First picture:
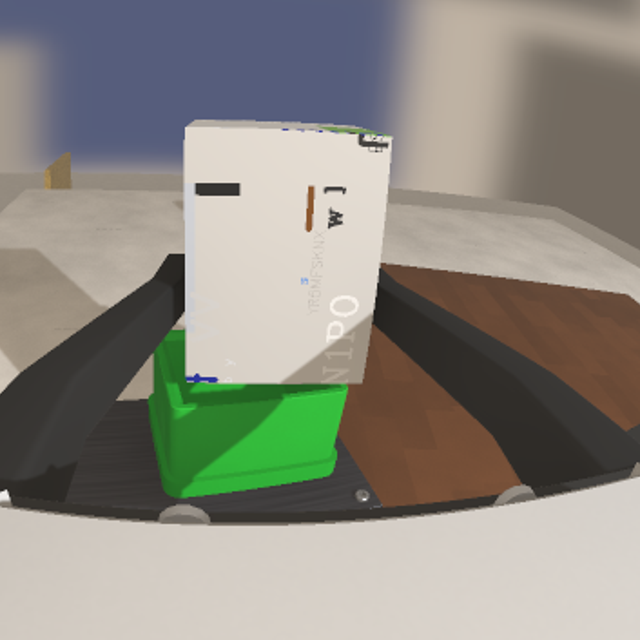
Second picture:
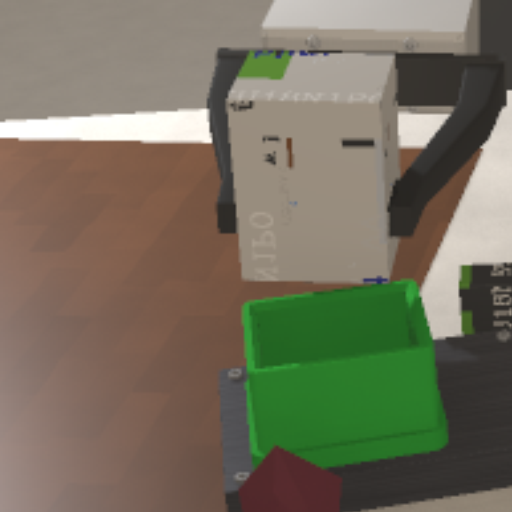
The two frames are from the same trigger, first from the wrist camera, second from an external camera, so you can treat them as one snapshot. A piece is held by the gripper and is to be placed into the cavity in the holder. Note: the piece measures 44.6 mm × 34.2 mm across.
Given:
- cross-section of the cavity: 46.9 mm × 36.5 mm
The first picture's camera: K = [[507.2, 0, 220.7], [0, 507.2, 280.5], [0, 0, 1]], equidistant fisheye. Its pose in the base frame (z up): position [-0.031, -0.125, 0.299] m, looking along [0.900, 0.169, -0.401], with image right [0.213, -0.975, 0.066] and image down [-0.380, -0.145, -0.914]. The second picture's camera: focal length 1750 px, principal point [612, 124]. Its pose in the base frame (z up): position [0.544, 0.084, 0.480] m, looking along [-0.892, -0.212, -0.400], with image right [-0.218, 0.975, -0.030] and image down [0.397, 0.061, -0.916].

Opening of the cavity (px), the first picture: [245, 359]
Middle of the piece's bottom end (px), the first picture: [270, 351]
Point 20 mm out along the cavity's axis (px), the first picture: [251, 304]
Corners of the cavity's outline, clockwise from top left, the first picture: [165, 335], [293, 328], [333, 384], [184, 399]
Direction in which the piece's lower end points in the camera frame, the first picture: [-0.02, 0.94, 0.35]
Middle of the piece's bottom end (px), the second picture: [324, 253]
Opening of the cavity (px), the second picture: [335, 323]
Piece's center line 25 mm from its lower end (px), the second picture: [320, 183]
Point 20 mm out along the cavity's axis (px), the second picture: [329, 266]
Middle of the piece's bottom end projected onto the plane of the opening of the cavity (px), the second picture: [329, 294]
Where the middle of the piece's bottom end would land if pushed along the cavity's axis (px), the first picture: [264, 393]

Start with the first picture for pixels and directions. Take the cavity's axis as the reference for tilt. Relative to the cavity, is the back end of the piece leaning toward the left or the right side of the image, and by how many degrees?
Toward the left side, 3 degrees

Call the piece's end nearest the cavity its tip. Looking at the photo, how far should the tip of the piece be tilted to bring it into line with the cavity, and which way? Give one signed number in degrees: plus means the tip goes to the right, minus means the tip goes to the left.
-3°

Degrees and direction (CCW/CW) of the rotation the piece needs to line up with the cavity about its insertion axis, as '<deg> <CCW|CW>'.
14 CCW

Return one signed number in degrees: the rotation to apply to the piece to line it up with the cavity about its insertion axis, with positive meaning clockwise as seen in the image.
-14

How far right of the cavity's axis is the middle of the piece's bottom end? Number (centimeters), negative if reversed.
0.71

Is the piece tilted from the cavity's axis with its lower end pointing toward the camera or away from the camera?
Toward

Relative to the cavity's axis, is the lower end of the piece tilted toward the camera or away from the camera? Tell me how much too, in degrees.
Toward, 3°

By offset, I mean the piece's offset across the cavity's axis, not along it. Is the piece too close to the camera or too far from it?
Too close

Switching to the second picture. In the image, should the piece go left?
No

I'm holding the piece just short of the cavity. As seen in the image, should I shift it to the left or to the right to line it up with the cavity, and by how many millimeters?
To the right, 1.1 mm
